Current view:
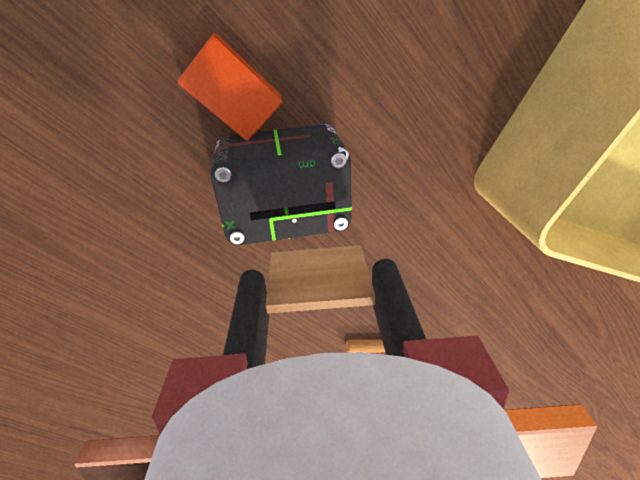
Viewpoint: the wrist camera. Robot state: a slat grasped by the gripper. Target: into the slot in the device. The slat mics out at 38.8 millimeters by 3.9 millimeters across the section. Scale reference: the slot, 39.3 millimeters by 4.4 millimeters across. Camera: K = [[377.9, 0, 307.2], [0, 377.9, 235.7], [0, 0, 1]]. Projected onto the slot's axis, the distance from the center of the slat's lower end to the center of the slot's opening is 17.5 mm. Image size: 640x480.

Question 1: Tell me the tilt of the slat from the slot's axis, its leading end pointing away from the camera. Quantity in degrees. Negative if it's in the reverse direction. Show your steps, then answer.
If it were straight, the slat would be seen about 37° from end-on
It's seen about 32° from end-on
Its tail end leans 37 - 32 = 5° toward the camera, so its leading end points away from the camera
Answer: 5
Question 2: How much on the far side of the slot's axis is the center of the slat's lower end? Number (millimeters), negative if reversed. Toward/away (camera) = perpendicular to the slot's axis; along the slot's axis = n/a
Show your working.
Leading end at (316, 252), slot at (293, 210)
Gap along the axis ≈ 17.5 mm
Pushed straight in, it lands at (310, 230)
Its miss has a component of 23.2 px away from the camera
Scale that way ≈ 1.83 px/mm
Offset = 23.2 / 1.83 = 12.7 mm
Answer: 12.7
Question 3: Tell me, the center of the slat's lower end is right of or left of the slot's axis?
Right
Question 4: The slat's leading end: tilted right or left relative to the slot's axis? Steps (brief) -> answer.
Leading end at (316, 252)
30 mm back along its center line: (319, 296)
If it were straight, that would be at (328, 300)
The difference has a component of 7.4 px left
At about 2.72 px/mm, that's 7.4 / 2.72 = 2.7 mm
Its tail end leans asin(2.7 / 30) = 5° that way, so its leading end points right
Answer: Right
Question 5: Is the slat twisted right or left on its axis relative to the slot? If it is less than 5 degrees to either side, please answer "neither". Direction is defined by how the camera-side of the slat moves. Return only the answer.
neither
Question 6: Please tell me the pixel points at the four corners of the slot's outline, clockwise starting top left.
(249, 212), (335, 200), (336, 209), (250, 220)
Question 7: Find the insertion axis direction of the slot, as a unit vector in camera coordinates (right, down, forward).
[-0.13, -0.55, 0.82]
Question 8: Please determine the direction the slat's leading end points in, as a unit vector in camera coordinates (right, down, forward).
[-0.02, -0.50, 0.87]
